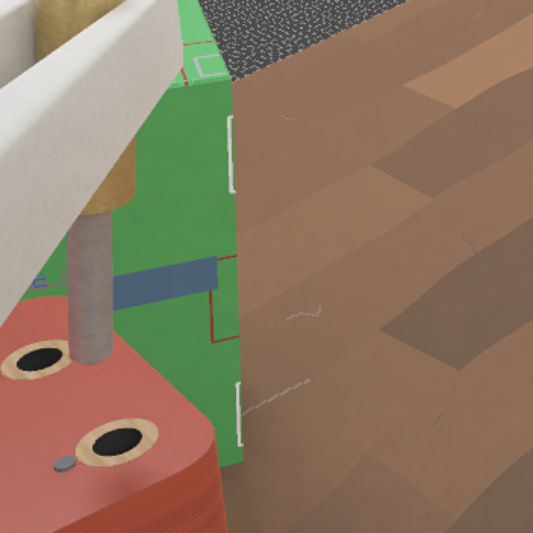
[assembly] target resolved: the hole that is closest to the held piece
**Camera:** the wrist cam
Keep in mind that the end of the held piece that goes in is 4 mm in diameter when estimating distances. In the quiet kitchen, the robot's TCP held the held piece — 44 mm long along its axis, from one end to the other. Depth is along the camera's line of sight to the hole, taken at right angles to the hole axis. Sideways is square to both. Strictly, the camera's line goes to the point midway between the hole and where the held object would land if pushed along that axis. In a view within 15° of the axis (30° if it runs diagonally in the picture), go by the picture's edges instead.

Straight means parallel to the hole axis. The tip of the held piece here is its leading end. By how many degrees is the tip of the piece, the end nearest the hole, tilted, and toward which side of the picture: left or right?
6° to the left
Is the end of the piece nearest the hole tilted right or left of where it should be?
left
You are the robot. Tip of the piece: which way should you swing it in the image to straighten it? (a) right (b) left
a
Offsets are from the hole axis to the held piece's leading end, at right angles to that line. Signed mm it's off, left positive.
1 mm
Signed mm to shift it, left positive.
-1 mm
